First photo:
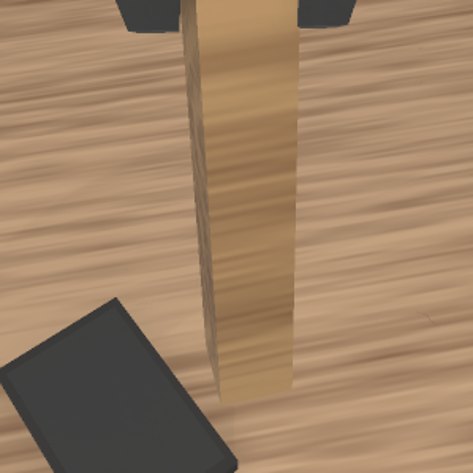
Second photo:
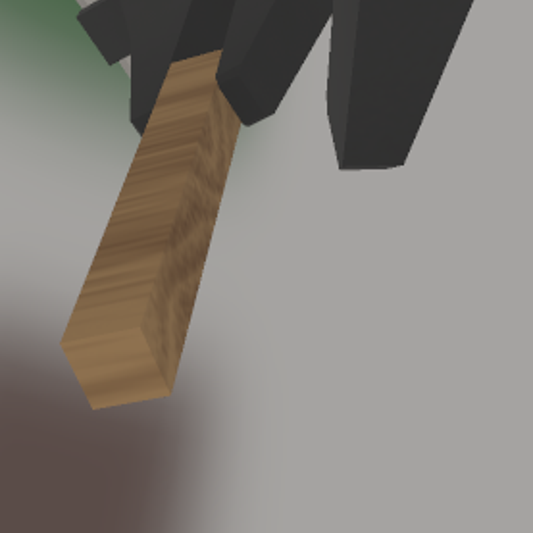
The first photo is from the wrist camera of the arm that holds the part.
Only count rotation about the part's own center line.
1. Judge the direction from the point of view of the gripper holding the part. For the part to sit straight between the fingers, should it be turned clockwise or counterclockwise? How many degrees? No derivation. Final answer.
13° clockwise
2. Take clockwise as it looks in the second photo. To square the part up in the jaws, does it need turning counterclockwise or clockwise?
counterclockwise
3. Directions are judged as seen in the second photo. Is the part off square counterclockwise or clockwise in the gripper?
clockwise
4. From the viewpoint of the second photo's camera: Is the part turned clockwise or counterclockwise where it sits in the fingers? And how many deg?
13° clockwise
